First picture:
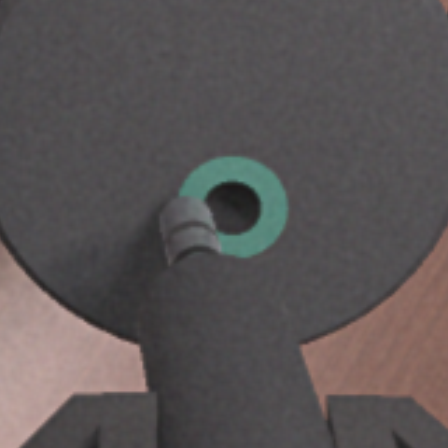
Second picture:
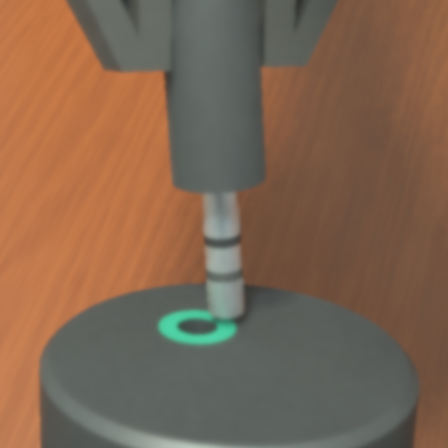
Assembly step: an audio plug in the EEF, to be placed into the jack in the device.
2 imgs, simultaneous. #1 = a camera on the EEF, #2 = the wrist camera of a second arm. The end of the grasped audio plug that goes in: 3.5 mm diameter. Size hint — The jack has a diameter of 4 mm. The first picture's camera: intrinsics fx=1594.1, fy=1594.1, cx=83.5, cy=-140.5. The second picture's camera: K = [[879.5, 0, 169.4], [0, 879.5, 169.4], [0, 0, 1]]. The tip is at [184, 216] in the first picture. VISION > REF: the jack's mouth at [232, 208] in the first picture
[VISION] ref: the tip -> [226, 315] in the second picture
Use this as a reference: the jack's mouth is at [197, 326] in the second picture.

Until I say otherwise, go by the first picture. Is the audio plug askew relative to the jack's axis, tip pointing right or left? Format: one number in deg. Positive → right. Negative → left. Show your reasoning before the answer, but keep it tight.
Tip at [184, 216]
20 mm back along its center line: [225, 376]
If it were straight, that would be at [190, 377]
The difference has a component of 34.8 px right
At about 18.1 px/mm, that's 34.8 / 18.1 = 1.9 mm
Its rear end leans asin(1.9 / 20) = 5° that way, so its tip points left
So: -5
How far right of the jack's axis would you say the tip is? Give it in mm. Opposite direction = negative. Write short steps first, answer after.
Tip at [184, 216], jack at [232, 208]
Gap along the axis ≈ 0.7 mm
Pushed straight in, it lands at [184, 212]
Its miss has a component of 47.8 px left
Scale that way ≈ 14.76 px/mm
Offset = 47.8 / 14.76 = 3.2 mm
So: -3.2
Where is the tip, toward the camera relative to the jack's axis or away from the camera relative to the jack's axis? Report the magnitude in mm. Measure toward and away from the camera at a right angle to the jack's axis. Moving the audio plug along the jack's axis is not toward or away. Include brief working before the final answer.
The first picture: tip at [184, 216], jack at [232, 208]
The second picture: tip at [226, 315], jack at [197, 326]
Let g be the gap along the axis, d the offset away from the first picture's camera, and s the offset to the right in the first picture
s ≈ -3.2 mm
In the first picture it looks 0.3 mm out along the axis: 0.43 g + 0.9 d + 0.03 s = 0.3
In the second picture it looks 1.2 mm out along the axis: 0.91 g + 0.38 d - 0.18 s = 1.2
Solving: g = 0.6 mm, d = 0.1 mm
So: Away, 0.1 mm
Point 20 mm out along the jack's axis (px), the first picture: [248, 365]
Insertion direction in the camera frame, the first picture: [0.04, -0.23, 0.97]
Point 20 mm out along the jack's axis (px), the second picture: [203, 124]
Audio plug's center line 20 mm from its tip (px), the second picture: [215, 117]
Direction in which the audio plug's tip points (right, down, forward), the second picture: [0.07, 0.96, 0.28]
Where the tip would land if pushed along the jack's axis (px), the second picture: [226, 321]
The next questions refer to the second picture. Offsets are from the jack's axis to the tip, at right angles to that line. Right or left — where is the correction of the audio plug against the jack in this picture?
Left
